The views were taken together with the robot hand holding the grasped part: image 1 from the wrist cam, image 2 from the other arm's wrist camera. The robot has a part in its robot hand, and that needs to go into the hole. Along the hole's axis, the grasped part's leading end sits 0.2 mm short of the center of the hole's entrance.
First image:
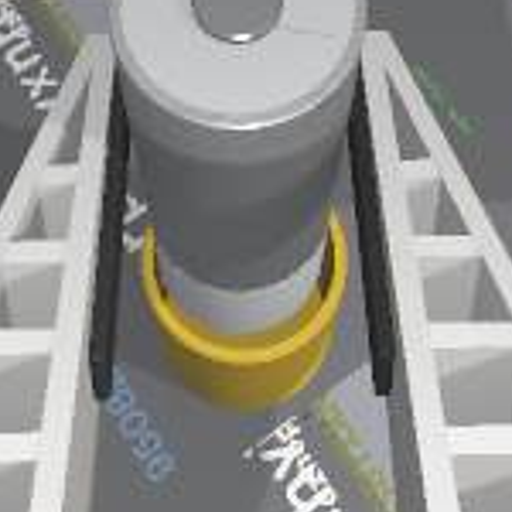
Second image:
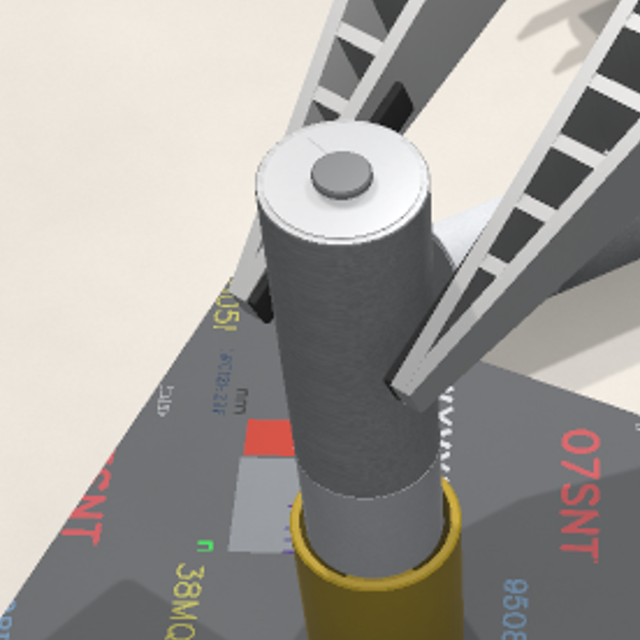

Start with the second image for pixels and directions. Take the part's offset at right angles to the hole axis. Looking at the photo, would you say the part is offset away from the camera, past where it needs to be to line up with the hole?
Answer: No
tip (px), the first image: [240, 249]
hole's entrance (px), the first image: [244, 255]
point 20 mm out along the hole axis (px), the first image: [243, 206]
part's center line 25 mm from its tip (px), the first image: [239, 185]
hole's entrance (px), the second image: [375, 518]
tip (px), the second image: [375, 522]
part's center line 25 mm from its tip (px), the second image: [365, 418]
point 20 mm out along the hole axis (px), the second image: [367, 436]
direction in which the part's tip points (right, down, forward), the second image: [-0.02, 0.51, 0.86]
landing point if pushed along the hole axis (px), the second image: [375, 523]
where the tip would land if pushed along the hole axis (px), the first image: [240, 249]
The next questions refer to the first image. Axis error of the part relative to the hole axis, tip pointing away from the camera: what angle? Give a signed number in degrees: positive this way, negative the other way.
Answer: 0
